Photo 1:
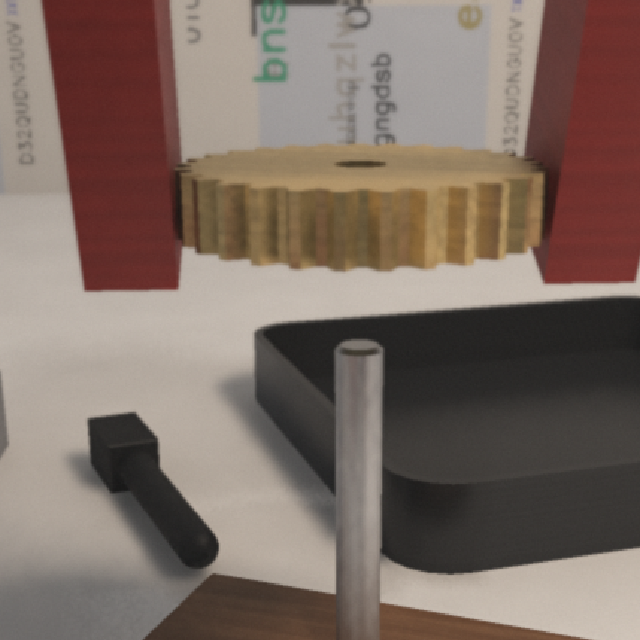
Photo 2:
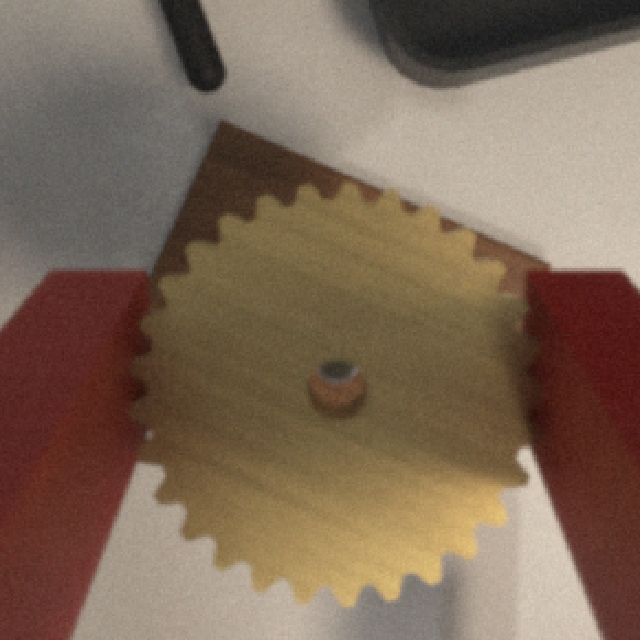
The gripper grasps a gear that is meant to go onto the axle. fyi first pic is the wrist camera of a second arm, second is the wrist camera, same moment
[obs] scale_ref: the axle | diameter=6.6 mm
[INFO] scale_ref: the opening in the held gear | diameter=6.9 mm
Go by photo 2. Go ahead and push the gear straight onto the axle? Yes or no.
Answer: Yes. It's lined up and straight, so guide it straight on.
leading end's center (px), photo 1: [360, 232]
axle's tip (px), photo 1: [359, 344]
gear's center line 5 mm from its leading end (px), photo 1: [360, 194]
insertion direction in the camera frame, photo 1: [0.01, 0.94, 0.35]
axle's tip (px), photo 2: [337, 361]
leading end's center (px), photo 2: [337, 377]
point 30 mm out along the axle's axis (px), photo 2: [337, 399]
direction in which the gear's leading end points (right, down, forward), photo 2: [0.00, 0.08, 1.00]
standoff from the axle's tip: 15.3 mm
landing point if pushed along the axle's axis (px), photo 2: [337, 360]
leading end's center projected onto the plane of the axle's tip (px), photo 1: [359, 344]
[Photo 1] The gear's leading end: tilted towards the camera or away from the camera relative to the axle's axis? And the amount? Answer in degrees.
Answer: away, 1°
